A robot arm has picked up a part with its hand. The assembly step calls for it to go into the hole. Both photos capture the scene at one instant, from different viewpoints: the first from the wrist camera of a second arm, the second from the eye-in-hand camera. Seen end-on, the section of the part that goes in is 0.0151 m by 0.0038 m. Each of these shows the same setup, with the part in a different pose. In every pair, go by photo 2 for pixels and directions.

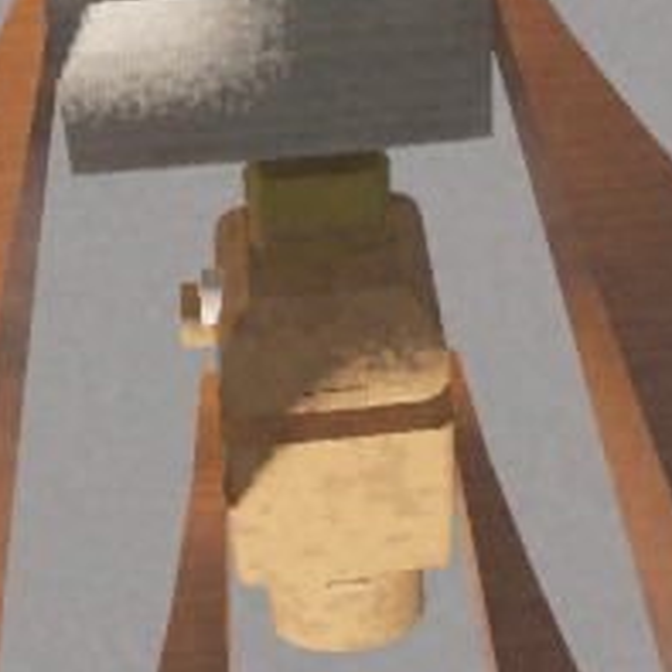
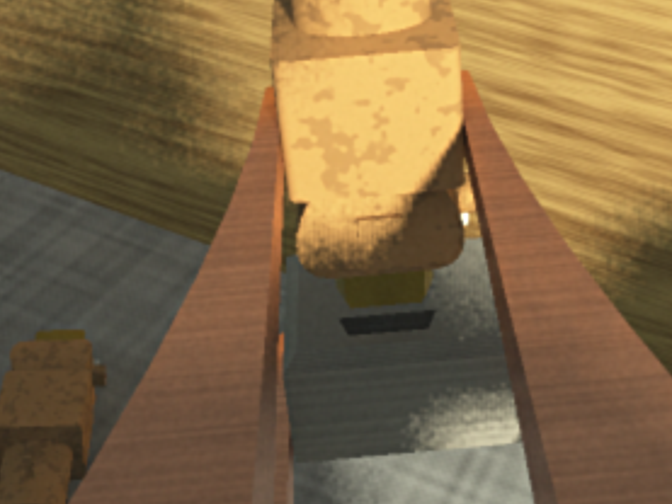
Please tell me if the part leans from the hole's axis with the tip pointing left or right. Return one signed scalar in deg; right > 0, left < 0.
0.0
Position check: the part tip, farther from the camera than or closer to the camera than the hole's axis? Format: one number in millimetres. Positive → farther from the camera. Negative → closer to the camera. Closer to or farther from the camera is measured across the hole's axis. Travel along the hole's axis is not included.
0.0
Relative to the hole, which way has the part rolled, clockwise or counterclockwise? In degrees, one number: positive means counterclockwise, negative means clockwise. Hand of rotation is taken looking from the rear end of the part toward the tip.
0.0
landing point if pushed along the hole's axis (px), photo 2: (387, 322)

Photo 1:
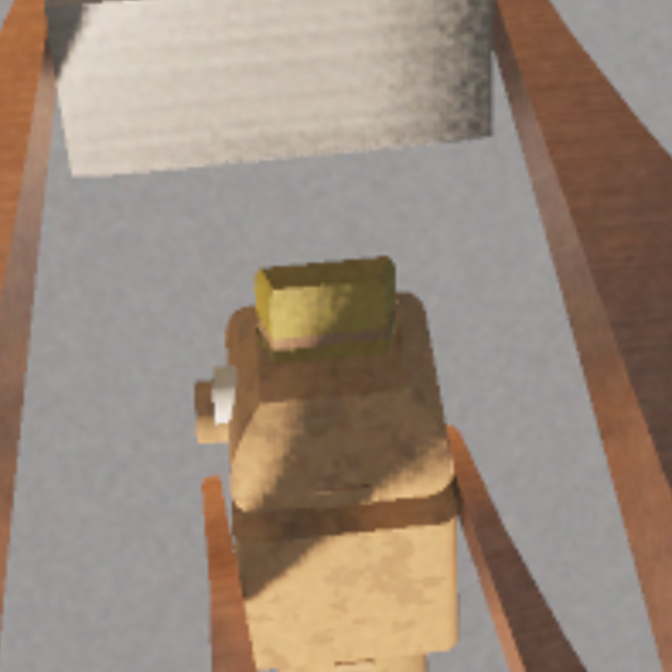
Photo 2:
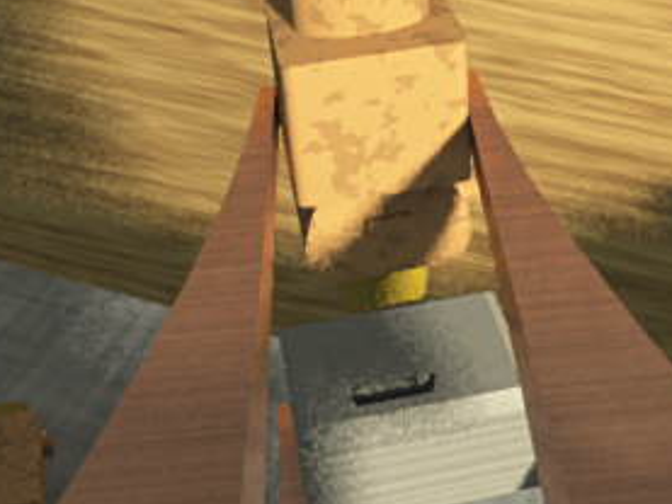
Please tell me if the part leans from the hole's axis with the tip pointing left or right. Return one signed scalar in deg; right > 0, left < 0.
0.0
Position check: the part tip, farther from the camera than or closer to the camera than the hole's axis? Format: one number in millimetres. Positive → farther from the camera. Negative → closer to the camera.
-0.1
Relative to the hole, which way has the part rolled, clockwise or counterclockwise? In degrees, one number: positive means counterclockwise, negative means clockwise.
0.0
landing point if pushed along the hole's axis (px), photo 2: (392, 390)

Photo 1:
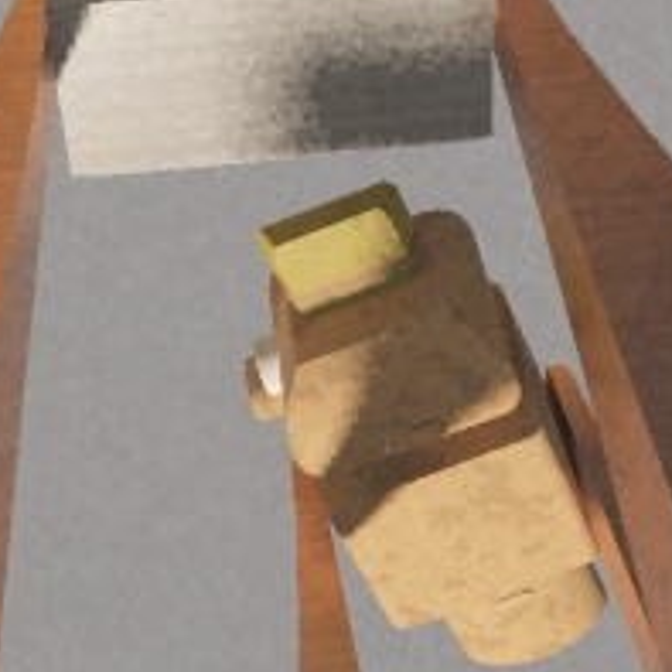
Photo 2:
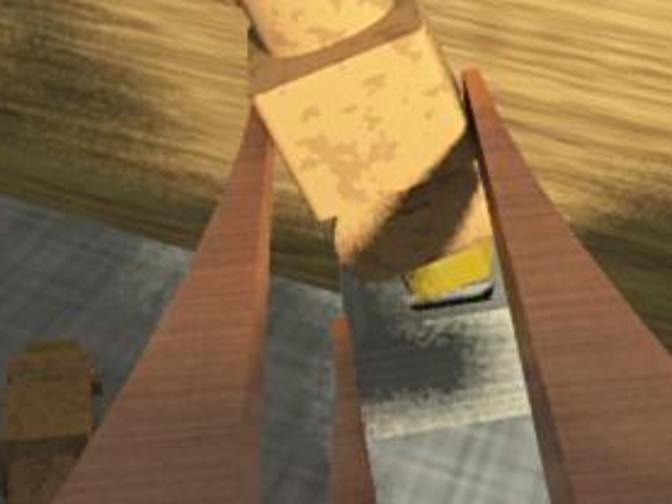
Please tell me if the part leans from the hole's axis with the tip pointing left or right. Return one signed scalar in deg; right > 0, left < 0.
17.9
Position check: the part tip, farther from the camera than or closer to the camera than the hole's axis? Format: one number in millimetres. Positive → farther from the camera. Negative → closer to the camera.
-4.9
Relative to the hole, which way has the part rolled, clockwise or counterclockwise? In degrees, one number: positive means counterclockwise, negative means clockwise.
-2.7
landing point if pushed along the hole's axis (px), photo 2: (454, 317)

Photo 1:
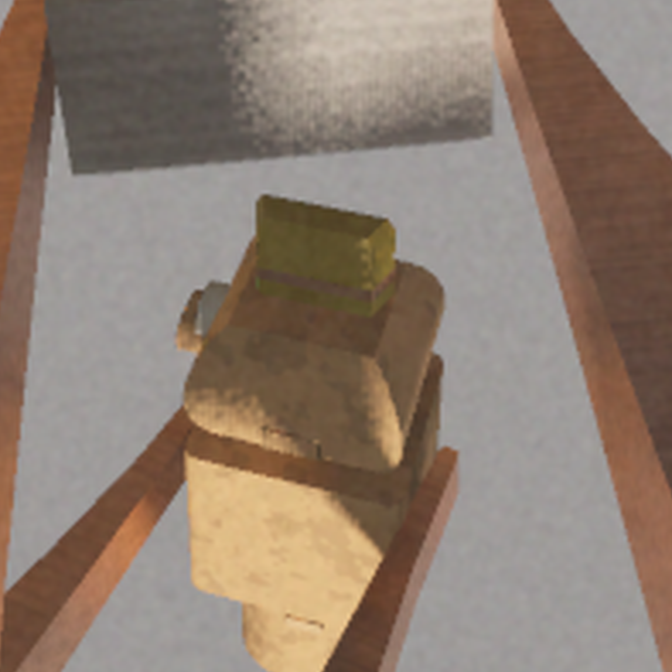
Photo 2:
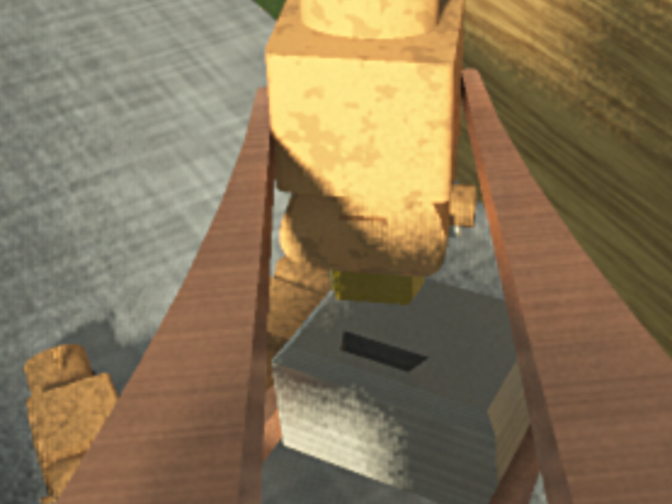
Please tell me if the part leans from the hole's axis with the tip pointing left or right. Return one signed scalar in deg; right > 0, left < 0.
-3.0
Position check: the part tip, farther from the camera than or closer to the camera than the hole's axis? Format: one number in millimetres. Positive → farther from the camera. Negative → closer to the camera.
0.0
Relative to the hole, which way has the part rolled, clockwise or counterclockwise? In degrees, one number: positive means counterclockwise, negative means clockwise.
20.4
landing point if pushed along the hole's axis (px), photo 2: (379, 352)

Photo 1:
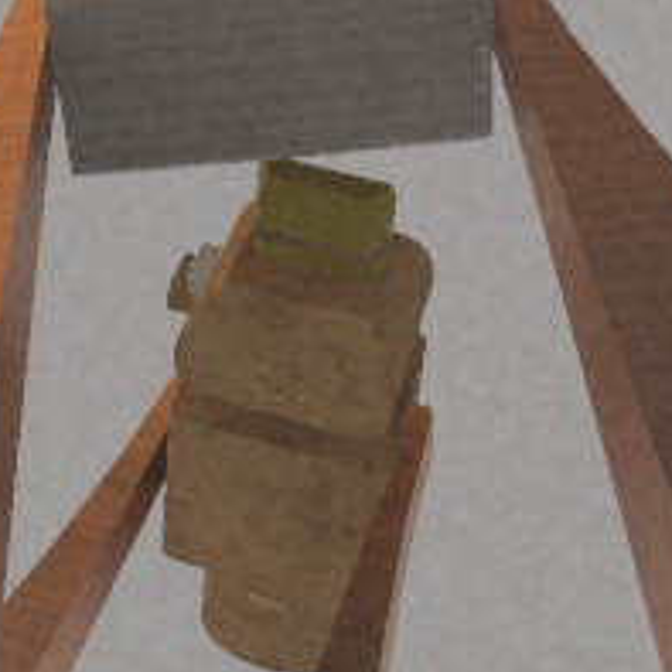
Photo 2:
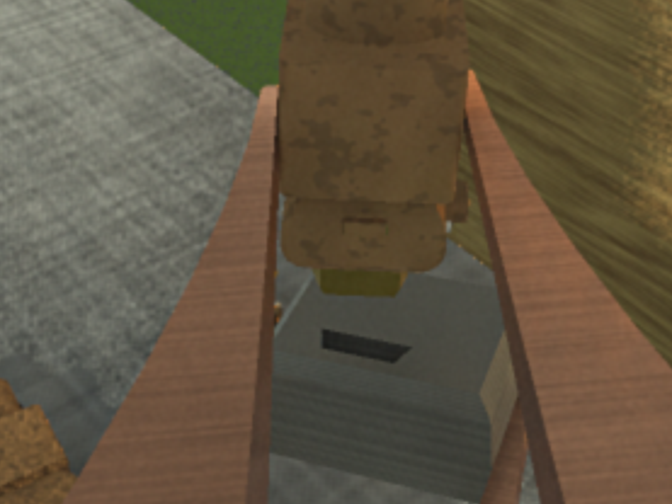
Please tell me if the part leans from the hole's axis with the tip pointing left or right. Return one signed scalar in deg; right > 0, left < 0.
-6.6
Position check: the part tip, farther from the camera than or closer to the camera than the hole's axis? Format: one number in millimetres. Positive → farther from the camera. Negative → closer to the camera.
3.0
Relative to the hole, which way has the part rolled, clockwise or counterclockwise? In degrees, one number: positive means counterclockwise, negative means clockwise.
19.9
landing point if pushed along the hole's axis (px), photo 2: (363, 333)

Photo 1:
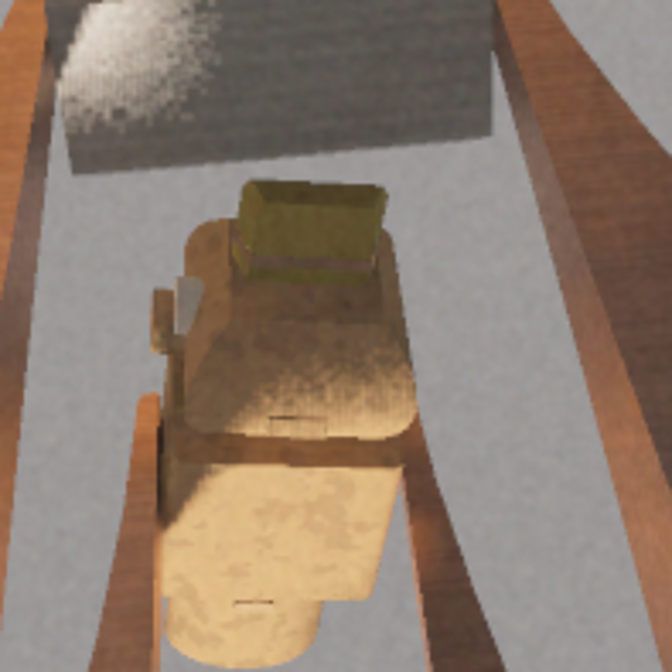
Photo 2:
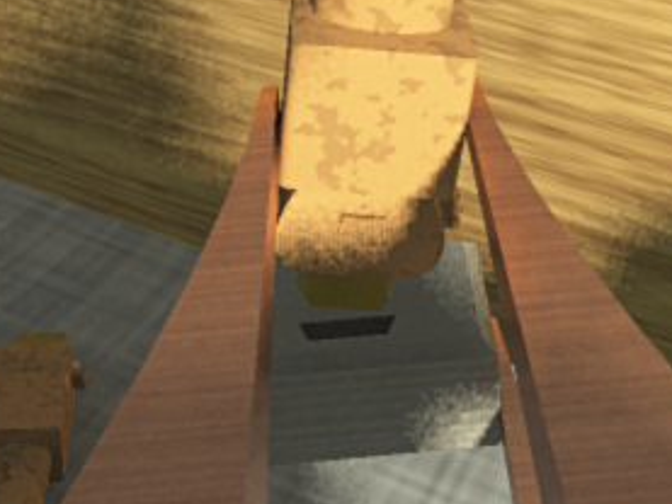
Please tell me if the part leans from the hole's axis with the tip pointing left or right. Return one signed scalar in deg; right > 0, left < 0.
-10.9
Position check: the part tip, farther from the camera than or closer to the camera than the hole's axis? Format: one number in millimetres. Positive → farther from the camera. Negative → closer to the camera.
-1.9
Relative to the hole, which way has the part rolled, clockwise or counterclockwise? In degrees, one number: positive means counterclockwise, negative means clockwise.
0.0
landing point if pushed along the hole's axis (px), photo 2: (347, 336)
